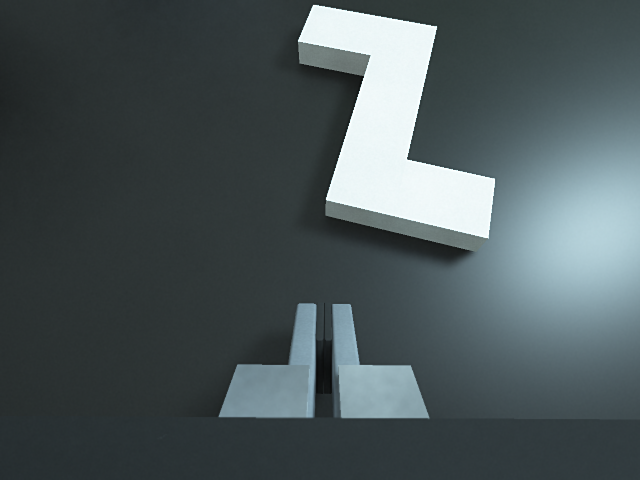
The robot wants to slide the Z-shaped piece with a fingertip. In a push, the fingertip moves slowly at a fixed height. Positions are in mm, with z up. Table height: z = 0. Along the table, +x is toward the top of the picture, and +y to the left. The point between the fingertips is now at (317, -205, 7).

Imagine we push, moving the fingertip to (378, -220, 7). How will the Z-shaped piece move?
It slides along with almost no turn.
